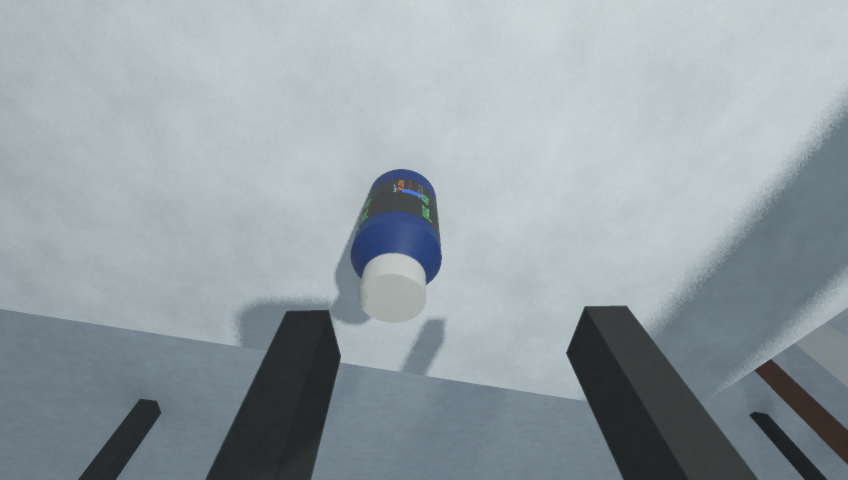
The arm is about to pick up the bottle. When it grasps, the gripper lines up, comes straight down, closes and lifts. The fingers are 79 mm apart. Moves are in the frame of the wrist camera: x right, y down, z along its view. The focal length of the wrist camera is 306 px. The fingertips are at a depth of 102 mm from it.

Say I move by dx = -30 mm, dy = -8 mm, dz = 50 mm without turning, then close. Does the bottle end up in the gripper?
Yes

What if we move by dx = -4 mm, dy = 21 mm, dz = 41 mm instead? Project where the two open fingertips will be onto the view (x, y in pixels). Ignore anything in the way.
(353, 348) and (522, 346)

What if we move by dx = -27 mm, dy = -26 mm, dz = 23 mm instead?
(286, 251) and (479, 248)

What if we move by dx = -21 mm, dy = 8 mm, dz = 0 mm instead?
(274, 355) and (510, 352)

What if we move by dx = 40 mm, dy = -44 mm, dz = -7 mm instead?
(458, 195) and (713, 192)
